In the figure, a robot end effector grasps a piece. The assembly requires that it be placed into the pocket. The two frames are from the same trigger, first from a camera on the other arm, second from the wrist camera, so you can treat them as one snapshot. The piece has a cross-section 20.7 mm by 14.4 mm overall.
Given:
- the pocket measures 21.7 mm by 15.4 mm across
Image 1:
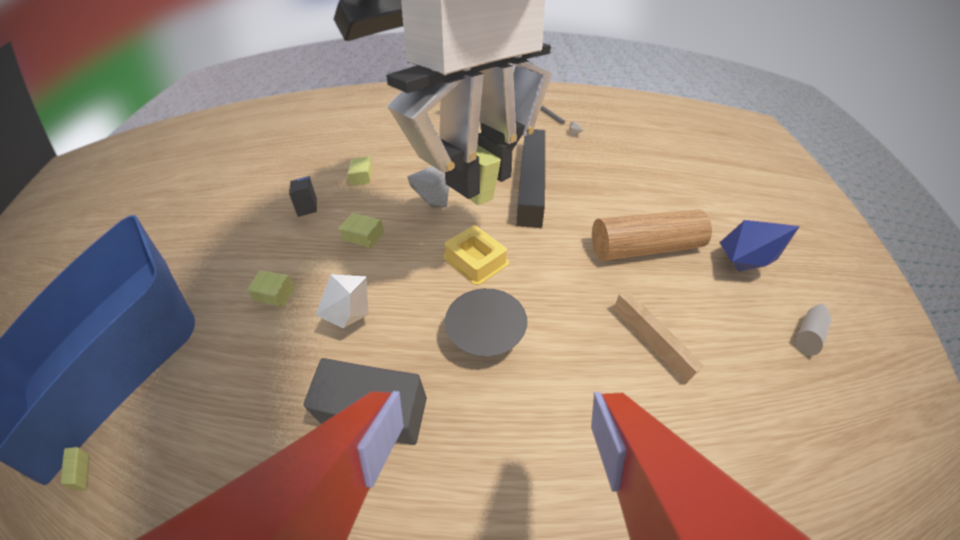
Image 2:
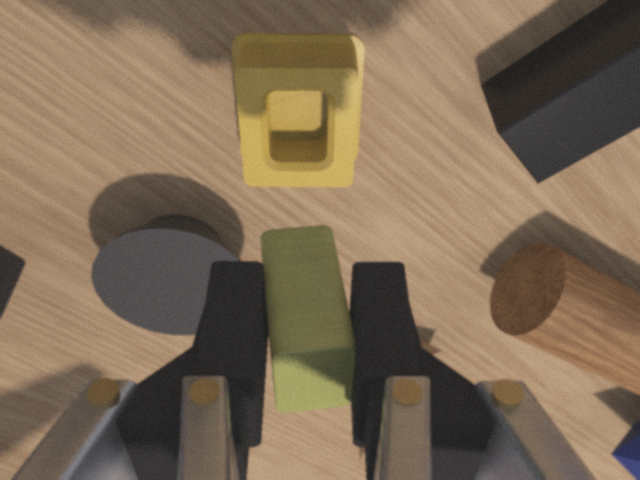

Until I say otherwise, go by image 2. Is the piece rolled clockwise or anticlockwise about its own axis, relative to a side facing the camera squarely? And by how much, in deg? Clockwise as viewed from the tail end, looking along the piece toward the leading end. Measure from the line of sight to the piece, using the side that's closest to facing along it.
Clockwise, 5°

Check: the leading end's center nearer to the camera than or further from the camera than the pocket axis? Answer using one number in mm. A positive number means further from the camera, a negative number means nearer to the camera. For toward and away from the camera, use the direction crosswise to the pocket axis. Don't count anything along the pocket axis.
0.7

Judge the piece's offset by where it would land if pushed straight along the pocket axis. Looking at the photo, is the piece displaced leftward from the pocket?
No

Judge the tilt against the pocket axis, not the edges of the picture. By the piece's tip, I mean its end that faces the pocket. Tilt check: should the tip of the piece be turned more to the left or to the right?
right

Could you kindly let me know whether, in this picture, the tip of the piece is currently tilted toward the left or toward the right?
The tip is tilted toward the left.

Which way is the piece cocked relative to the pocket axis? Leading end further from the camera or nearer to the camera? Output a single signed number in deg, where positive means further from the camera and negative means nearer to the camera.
-3
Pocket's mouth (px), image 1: (475, 246)
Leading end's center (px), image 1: (475, 194)
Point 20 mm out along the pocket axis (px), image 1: (474, 224)
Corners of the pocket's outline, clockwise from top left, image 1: (457, 243), (473, 233), (493, 248), (477, 259)
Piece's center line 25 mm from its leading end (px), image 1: (480, 160)
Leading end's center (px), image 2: (297, 260)
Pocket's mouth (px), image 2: (297, 132)
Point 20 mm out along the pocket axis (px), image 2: (296, 181)
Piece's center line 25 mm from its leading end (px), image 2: (312, 365)
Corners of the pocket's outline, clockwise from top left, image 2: (265, 94), (328, 94), (327, 166), (269, 166)
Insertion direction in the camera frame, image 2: [0.00, -0.70, 0.72]
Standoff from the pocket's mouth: 45.1 mm
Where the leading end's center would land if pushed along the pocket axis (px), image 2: (301, 134)
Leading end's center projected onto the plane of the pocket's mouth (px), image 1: (476, 246)
